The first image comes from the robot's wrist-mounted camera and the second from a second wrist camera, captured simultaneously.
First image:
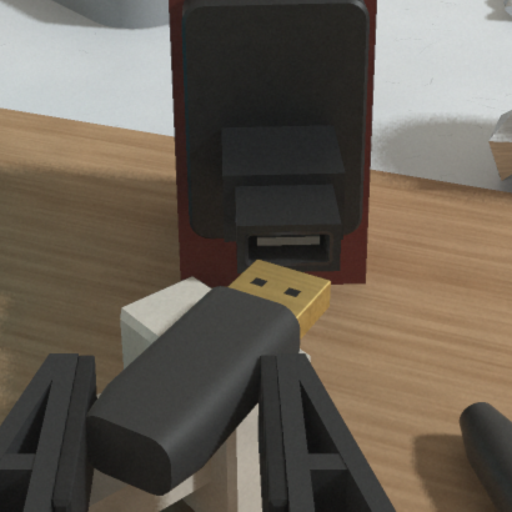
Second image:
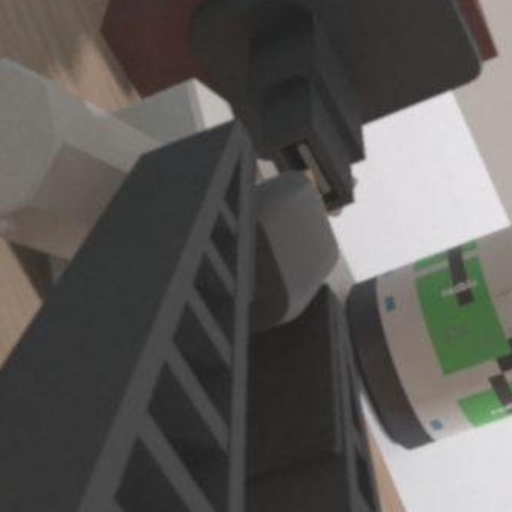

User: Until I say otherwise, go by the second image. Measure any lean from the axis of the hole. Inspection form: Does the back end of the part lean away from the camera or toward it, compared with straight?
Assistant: The back end leans 29° toward the camera.
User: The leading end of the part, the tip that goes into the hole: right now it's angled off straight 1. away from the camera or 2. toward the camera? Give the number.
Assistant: 1
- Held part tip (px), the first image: (293, 282)
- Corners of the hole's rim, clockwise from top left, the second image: (276, 149), (306, 137), (340, 198), (311, 209)
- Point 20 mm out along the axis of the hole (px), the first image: (298, 324)
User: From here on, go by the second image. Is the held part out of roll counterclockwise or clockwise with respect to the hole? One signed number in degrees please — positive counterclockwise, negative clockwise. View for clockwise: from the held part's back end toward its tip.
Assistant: -1
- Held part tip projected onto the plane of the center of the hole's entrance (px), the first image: (289, 248)
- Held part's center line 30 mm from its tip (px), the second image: (267, 251)
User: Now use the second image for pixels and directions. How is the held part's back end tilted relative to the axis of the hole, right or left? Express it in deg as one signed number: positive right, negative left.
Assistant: -10
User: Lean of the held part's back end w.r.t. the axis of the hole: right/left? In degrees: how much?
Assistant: Left, 10°
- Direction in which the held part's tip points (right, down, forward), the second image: [0.20, 0.06, 0.98]
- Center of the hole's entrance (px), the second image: (309, 174)
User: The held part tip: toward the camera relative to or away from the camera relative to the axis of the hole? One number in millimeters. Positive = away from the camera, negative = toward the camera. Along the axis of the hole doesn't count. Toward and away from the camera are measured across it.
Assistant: 0.0
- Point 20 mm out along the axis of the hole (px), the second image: (312, 259)
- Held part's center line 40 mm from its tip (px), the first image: (139, 440)
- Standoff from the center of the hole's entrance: 9.5 mm
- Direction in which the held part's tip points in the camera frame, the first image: [0.50, -0.35, 0.79]
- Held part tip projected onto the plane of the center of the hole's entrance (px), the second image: (309, 174)
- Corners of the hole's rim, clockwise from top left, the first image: (248, 235), (329, 233), (329, 261), (248, 263)
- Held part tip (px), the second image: (310, 212)
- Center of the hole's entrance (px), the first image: (288, 248)
